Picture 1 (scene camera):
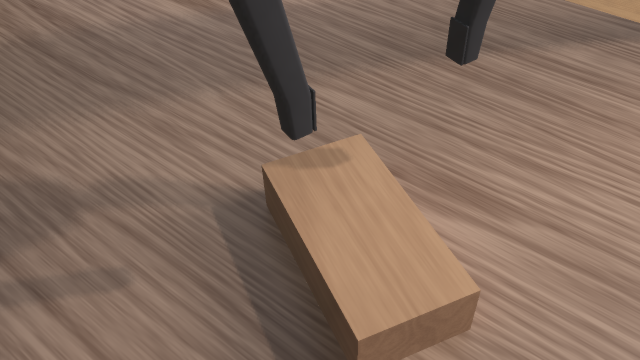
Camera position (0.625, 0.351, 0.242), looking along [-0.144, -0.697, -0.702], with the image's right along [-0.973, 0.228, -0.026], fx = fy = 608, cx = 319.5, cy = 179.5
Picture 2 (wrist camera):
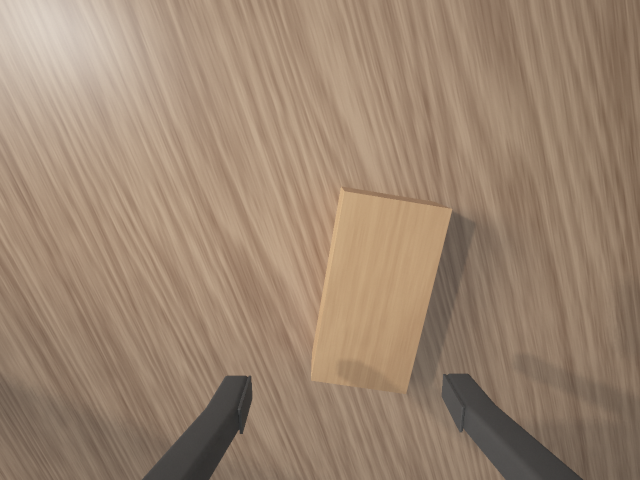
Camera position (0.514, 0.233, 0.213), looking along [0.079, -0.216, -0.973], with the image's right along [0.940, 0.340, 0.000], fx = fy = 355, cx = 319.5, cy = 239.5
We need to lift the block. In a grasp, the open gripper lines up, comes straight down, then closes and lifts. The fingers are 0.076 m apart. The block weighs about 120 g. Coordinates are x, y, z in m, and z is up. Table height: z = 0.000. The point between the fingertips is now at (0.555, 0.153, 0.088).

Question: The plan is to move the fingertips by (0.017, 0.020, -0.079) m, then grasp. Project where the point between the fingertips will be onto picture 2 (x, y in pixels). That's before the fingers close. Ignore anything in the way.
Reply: (374, 285)

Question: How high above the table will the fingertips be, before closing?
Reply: 0.009 m

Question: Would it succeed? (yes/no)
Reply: yes

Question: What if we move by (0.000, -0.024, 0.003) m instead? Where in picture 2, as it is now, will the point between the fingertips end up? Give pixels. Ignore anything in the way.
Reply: (326, 439)
